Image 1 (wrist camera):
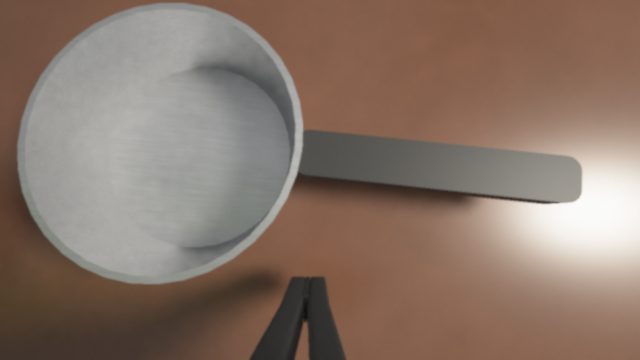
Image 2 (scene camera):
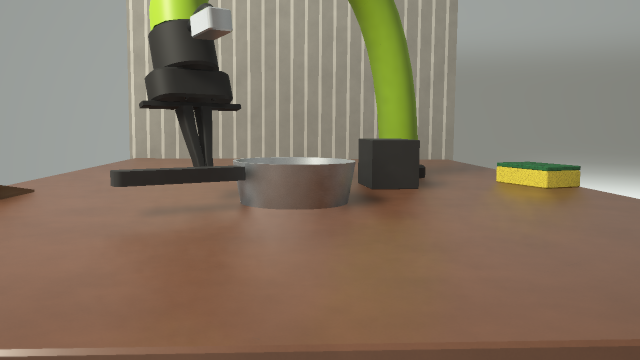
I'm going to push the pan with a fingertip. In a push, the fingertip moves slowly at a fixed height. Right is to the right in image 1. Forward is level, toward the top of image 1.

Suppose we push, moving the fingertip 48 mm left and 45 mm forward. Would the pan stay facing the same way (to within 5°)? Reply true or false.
false

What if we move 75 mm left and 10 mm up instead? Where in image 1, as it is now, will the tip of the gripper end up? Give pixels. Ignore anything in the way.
[148, 291]

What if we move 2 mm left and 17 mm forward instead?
[303, 254]

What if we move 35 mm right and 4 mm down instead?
[376, 286]

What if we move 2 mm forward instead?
[308, 283]

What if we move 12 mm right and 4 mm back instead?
[331, 297]

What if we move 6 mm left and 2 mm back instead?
[295, 291]
